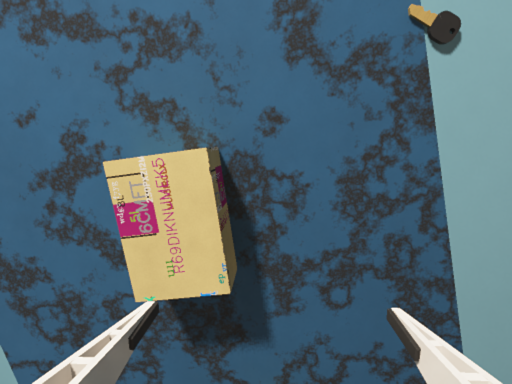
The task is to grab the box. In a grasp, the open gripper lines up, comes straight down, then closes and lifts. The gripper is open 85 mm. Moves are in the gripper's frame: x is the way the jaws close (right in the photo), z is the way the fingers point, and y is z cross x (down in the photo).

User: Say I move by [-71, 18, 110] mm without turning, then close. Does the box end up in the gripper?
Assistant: Yes.

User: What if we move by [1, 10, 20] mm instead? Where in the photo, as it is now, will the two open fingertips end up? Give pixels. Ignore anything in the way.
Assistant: [180, 299] and [365, 304]

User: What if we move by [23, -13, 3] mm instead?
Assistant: [219, 272] and [451, 277]

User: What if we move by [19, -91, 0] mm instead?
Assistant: [197, 48] and [478, 40]

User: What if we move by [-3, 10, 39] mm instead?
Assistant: [184, 278] and [345, 282]
